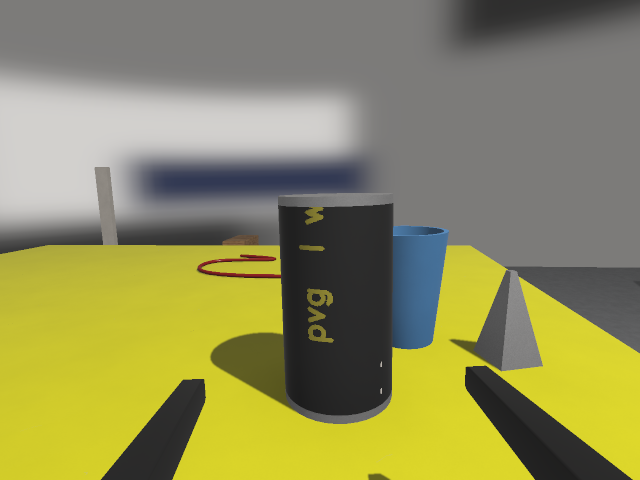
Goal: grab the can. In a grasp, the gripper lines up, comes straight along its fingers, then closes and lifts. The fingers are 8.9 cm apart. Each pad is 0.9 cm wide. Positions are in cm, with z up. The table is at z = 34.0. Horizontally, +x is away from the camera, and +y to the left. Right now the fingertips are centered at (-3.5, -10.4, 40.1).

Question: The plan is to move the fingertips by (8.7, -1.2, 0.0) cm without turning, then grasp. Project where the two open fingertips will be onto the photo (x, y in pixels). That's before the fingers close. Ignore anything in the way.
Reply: (274, 303) and (427, 298)

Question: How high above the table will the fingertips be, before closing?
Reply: 6.1 cm

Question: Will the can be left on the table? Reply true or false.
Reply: false

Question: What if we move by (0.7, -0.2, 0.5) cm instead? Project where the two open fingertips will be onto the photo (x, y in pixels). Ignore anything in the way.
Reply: (215, 365) and (462, 353)

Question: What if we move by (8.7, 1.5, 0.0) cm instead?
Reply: (226, 304) and (380, 299)
